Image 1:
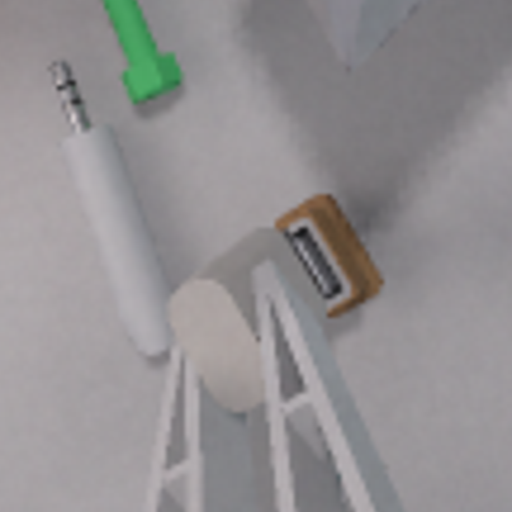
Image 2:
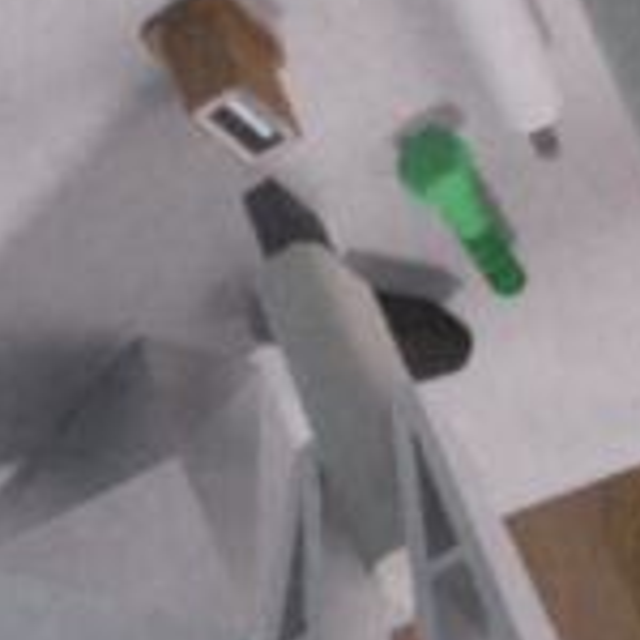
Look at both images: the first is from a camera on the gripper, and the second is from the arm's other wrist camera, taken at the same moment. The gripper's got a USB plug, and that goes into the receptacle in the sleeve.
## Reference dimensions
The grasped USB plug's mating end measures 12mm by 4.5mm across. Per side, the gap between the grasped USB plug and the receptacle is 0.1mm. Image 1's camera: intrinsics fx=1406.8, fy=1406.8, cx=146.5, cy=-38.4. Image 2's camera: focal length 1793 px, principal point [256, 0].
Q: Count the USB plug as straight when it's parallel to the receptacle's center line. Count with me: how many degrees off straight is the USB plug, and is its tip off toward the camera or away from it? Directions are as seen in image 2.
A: 3.8 degrees, away from the camera.
